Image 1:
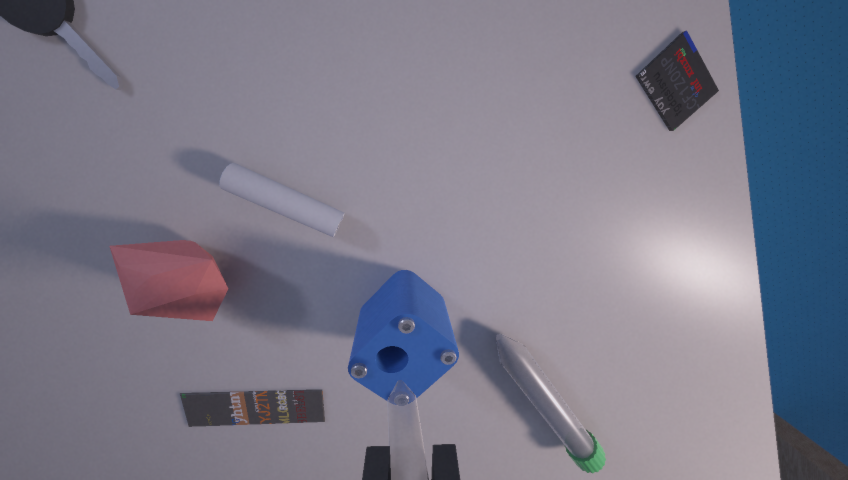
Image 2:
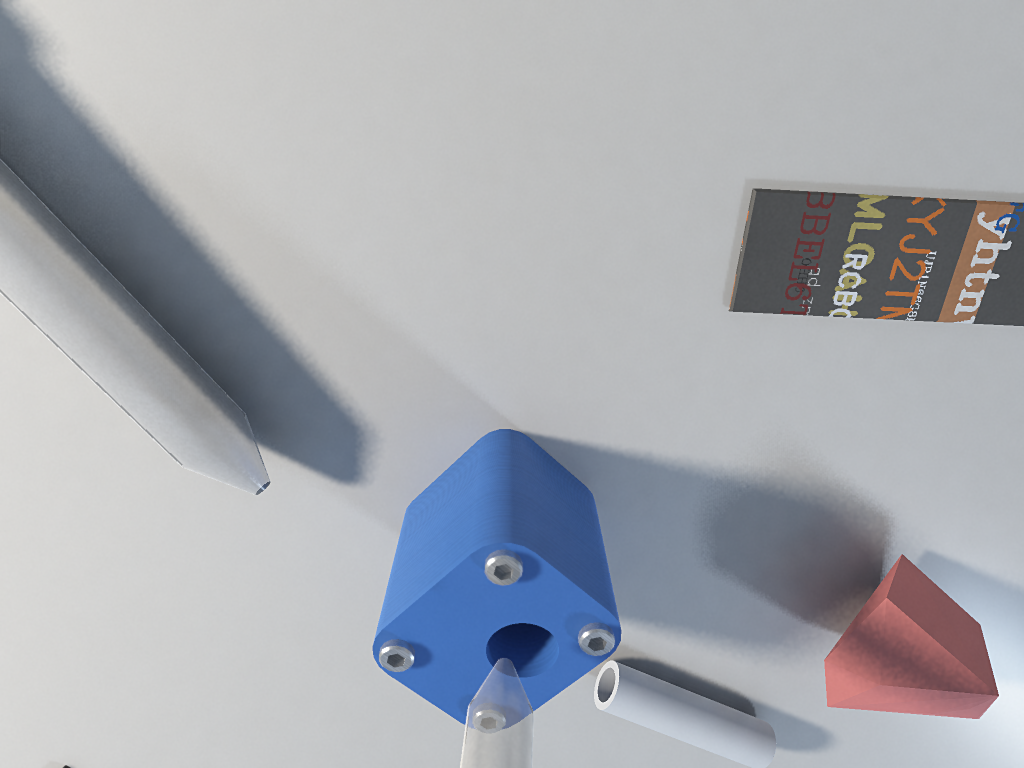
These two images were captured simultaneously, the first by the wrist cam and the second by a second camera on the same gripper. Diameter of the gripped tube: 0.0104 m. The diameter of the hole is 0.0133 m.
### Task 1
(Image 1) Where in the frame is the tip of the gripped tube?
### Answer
[400, 382]
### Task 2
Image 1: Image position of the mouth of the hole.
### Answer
[391, 359]
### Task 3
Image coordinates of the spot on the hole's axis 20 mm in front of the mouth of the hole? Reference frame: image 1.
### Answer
[390, 401]
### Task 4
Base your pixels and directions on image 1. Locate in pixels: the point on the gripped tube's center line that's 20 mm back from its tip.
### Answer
[404, 427]
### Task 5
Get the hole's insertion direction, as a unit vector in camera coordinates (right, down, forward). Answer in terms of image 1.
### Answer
[-0.08, -0.32, 0.94]
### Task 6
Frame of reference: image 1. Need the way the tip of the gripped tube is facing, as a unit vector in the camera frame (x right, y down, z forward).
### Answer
[-0.14, -0.25, 0.96]
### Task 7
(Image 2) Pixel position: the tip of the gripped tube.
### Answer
[504, 663]
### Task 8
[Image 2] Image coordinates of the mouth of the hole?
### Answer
[522, 650]
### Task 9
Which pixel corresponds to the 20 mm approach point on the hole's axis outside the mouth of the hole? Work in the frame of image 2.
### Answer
[524, 751]
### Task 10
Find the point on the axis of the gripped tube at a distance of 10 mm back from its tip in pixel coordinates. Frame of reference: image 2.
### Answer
[500, 717]
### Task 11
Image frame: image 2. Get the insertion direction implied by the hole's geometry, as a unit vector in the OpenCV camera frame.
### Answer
[0.00, -0.41, 0.91]
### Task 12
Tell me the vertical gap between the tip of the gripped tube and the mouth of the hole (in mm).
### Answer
7 mm
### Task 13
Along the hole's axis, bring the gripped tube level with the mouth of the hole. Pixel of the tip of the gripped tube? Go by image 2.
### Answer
[505, 630]
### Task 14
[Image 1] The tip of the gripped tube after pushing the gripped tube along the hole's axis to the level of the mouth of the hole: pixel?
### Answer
[400, 368]
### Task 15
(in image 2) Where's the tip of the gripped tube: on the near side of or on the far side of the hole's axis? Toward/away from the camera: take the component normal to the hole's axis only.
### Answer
near side
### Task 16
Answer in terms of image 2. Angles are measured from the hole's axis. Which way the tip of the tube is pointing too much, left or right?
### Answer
It points too much to the right.
